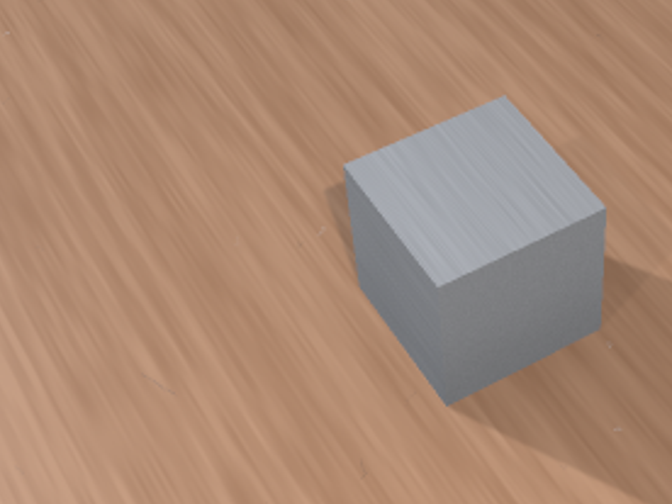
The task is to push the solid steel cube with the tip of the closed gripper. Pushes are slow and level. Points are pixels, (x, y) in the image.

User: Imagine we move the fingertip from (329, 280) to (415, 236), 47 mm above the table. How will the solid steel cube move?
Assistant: It slides along with almost no turn.
